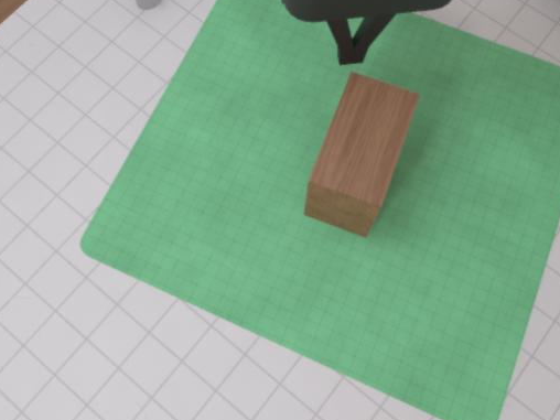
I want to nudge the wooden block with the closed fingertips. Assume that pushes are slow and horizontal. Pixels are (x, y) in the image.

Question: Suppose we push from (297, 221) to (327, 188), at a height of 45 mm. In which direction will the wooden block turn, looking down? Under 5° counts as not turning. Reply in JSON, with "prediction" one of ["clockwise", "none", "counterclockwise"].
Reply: {"prediction": "none"}
